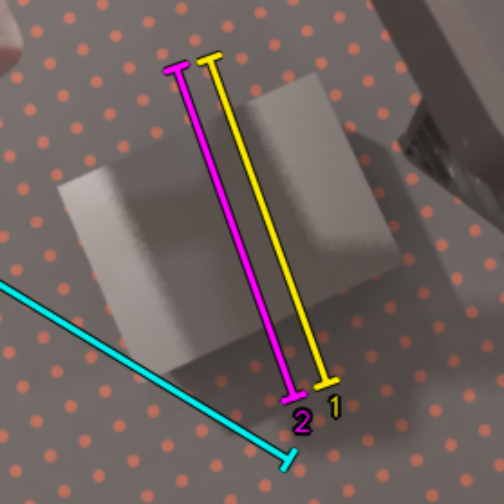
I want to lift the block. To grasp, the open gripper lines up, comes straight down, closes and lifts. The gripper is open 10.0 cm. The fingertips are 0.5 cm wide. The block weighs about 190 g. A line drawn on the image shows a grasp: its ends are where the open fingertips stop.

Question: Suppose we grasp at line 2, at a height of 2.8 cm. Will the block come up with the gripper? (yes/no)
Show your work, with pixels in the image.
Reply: Open fingertips: (176, 67) and (293, 397)
Way in: clear.
The fingers overlap it by 2.2 cm from their tips.
Width at the pads: 5.6 cm
Once gripped, the pads press on it about 5° from head-on.
Weight: about 190 g
Center of mass: (234, 231), 0.2 cm horizontally from the middle of where it's gripped
The pads can hold that.
Answer: yes
